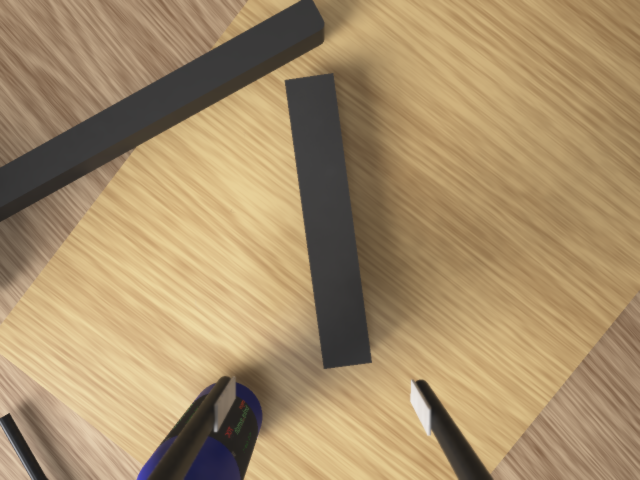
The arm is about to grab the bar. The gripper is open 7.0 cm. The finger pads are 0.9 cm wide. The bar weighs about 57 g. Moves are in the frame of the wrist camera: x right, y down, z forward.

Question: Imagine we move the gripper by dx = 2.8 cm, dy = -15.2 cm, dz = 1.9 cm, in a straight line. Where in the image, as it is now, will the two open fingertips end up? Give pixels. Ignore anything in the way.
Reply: (307, 33) and (463, 34)

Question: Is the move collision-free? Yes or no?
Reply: Yes
